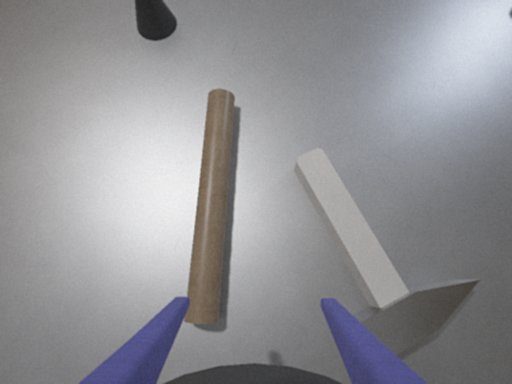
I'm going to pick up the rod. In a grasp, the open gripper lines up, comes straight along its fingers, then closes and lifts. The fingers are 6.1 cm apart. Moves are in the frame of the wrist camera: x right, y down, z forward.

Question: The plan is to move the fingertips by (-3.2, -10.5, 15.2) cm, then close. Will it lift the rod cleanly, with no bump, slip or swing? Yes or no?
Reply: Yes

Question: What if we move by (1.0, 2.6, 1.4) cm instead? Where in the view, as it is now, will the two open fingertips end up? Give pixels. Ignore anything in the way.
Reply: (215, 341) and (333, 342)

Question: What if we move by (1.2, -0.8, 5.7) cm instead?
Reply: (227, 257) and (318, 257)
